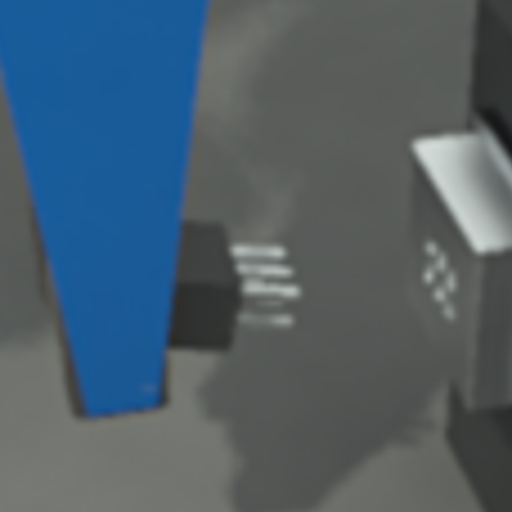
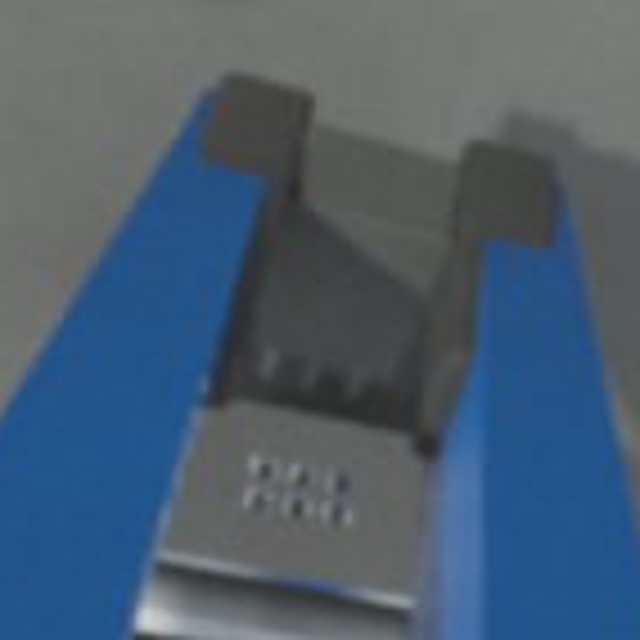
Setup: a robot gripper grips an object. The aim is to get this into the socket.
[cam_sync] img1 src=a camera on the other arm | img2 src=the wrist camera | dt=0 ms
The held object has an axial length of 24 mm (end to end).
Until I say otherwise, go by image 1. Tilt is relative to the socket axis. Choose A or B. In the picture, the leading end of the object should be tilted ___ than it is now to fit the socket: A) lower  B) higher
B
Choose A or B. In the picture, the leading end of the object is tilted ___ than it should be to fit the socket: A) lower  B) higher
A
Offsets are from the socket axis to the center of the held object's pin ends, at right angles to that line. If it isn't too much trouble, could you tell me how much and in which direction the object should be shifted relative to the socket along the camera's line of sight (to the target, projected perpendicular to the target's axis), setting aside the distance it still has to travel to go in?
4 mm away from the camera
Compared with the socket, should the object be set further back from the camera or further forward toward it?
Further back
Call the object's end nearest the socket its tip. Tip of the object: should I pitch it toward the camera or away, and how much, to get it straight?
Toward, 5.2°
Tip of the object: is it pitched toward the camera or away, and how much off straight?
Away, 5.2°
